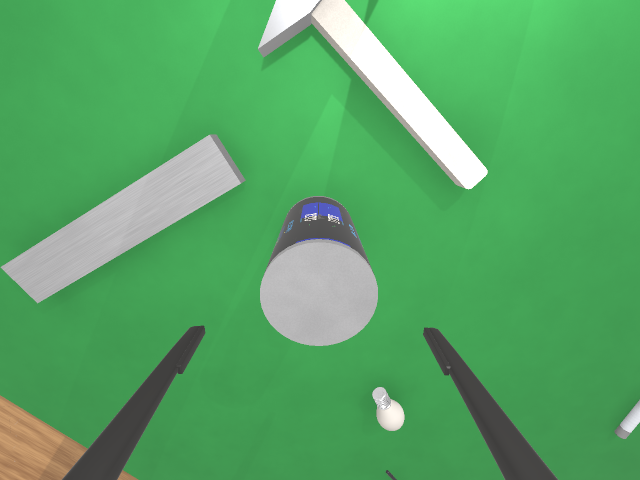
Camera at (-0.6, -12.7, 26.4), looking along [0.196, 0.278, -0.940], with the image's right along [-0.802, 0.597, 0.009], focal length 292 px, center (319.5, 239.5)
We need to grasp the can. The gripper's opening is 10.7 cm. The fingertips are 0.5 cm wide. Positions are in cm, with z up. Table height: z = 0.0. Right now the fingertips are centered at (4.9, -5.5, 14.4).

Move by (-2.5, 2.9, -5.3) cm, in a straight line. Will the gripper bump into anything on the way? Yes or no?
Yes

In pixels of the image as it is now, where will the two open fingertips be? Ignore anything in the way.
(290, 290) and (449, 291)

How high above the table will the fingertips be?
9.2 cm
